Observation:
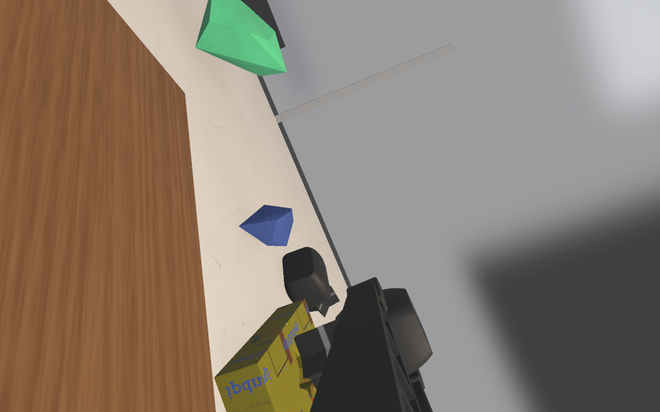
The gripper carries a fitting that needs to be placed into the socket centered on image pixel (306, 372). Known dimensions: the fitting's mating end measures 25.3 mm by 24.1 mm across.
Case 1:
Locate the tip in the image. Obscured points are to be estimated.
[308, 362]

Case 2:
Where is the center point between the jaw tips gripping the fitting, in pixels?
[382, 327]

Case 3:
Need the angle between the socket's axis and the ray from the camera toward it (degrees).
73°

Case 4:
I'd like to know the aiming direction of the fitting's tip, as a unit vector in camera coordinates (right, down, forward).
[-0.91, 0.40, 0.13]

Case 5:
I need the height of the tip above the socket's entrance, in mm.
10.8 mm

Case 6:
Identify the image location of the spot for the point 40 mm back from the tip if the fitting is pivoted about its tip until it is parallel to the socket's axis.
[407, 330]

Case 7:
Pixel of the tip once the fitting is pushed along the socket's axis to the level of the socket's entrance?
[282, 370]

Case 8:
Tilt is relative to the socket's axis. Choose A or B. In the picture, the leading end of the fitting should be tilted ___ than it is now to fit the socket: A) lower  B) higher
B

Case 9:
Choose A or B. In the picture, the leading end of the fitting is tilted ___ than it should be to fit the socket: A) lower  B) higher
A

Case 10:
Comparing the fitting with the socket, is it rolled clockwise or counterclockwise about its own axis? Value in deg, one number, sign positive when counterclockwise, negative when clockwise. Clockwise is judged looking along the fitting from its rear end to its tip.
+3

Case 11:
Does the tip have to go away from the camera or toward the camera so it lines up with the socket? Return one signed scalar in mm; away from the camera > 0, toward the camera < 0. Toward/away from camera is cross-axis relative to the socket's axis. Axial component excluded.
+30.0

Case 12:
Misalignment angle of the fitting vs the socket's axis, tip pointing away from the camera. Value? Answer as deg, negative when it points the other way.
+1

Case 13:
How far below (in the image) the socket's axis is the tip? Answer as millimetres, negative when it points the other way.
-3.5

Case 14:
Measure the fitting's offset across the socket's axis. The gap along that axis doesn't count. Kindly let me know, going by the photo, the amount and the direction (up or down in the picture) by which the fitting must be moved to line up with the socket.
Down, 3.5 mm
